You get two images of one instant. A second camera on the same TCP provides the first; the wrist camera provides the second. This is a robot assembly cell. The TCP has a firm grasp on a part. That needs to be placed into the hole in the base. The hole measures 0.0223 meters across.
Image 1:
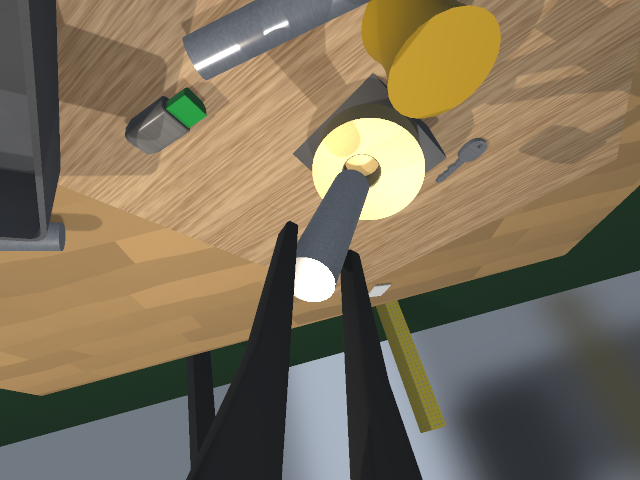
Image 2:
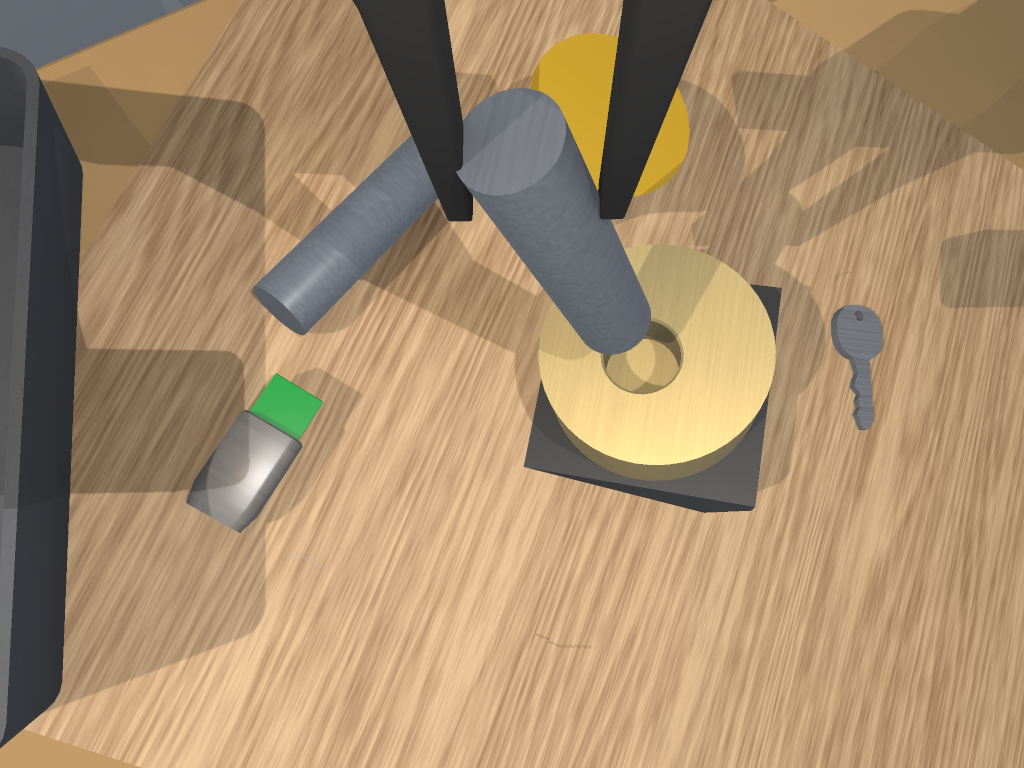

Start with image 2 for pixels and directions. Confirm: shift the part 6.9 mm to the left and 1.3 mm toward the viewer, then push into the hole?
No. That move goes the wrong way. Tilt the part's rear end 9° to the right, pivoting on its tip. Shift the part 6.9 mm to the right and 1.3 mm toward the viewer. Then push it straight in.
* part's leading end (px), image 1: (351, 186)
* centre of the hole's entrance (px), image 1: (361, 172)
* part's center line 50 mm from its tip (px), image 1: (329, 233)
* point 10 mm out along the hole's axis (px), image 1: (361, 180)
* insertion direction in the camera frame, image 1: [0.12, -0.61, 0.79]
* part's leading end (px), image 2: (613, 318)
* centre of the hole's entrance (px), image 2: (641, 354)
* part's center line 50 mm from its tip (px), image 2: (561, 231)
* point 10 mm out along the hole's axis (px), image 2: (641, 343)
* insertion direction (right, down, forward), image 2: [0.17, 0.28, 0.95]
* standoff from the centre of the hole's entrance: 26.7 mm
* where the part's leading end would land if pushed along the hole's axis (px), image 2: (617, 352)
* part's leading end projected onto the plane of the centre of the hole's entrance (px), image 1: (353, 164)
